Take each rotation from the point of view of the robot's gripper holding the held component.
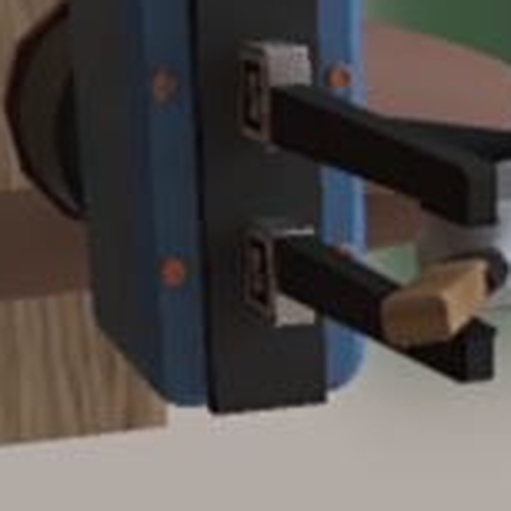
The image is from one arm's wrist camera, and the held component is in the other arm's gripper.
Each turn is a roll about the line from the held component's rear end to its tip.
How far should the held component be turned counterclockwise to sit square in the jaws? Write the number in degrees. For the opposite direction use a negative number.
10

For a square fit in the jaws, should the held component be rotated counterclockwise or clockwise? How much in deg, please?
10 deg counterclockwise
